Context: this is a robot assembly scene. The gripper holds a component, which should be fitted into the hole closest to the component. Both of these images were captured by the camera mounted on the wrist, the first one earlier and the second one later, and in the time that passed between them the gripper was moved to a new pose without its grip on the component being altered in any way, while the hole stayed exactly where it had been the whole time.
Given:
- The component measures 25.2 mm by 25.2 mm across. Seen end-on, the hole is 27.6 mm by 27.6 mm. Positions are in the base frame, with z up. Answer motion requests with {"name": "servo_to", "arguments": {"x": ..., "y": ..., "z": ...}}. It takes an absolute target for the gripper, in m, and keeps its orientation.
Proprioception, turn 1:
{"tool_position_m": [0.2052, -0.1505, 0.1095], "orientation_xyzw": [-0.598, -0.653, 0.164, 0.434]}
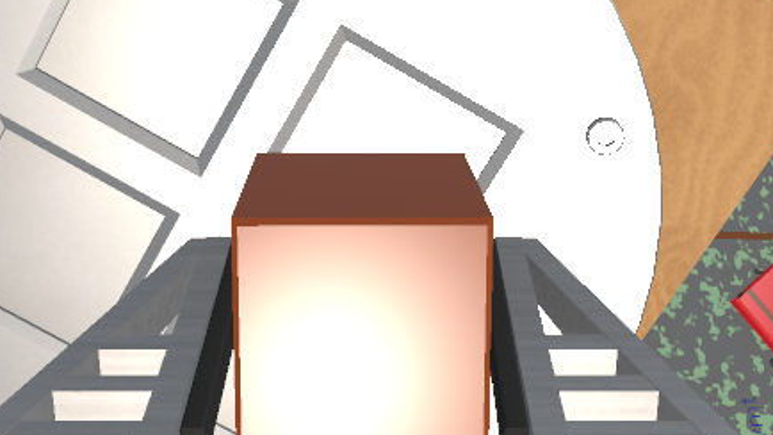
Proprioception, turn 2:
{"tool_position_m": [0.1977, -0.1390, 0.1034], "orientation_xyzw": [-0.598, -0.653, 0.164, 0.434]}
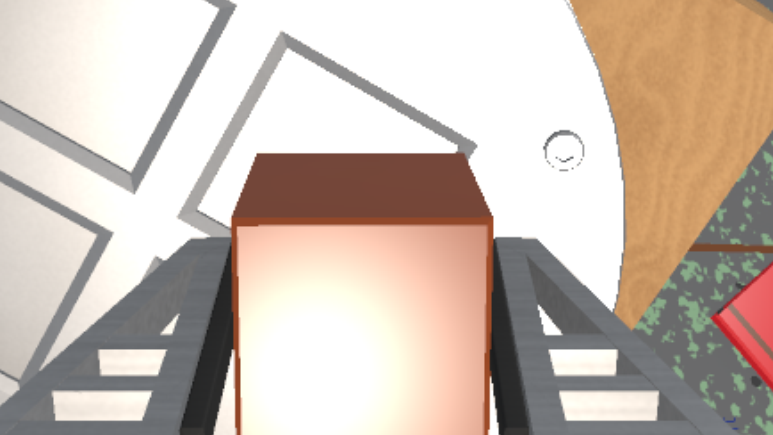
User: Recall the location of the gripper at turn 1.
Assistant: [0.2052, -0.1505, 0.1095]
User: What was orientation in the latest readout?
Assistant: [-0.598, -0.653, 0.164, 0.434]
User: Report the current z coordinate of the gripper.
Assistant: 0.1034
